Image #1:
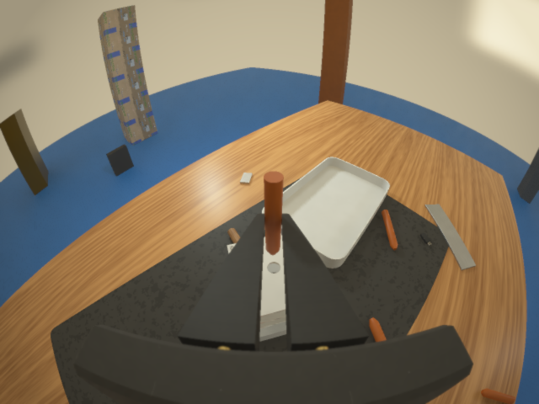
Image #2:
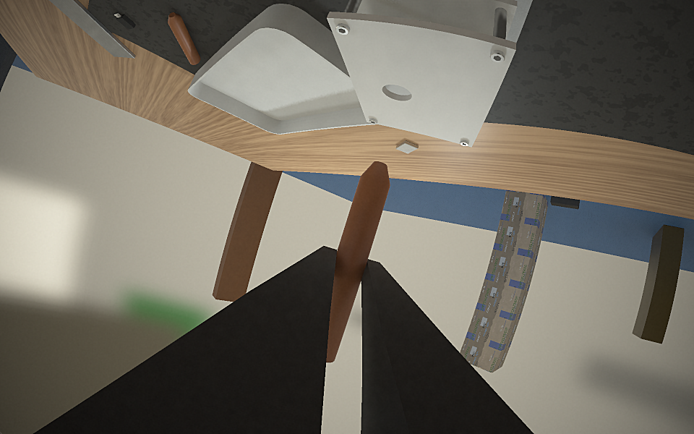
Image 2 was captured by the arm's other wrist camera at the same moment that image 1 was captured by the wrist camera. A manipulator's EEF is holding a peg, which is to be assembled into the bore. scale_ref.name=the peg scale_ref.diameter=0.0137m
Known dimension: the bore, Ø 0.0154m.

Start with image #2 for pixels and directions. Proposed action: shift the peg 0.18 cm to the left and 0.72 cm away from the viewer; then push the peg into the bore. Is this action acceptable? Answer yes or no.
Yes. It's already straight, so go ahead.
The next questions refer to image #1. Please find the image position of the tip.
(272, 252)
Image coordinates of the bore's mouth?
(273, 267)
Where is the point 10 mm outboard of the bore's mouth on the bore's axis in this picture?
(273, 262)
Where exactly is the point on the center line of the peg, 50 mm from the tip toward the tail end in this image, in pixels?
(273, 217)
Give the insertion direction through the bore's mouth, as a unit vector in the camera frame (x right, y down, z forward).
[0.00, 0.73, 0.68]
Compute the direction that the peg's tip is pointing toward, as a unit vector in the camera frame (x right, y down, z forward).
[-0.01, 0.73, 0.68]
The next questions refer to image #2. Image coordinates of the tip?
(380, 163)
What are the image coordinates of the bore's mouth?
(396, 93)
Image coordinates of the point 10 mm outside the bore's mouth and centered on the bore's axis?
(392, 109)
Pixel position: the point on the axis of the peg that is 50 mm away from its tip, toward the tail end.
(346, 273)
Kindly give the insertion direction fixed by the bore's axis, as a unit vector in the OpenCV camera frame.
[0.29, -0.95, 0.07]
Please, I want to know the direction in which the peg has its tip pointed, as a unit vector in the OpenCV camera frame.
[0.30, -0.95, 0.07]
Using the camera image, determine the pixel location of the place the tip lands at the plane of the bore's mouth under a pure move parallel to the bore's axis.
(402, 87)
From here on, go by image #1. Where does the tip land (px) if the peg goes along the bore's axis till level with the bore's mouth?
(272, 273)
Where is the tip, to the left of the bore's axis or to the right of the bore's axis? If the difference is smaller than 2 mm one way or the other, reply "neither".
neither
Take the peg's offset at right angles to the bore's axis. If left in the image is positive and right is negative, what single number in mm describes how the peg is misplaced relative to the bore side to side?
+1.1 mm
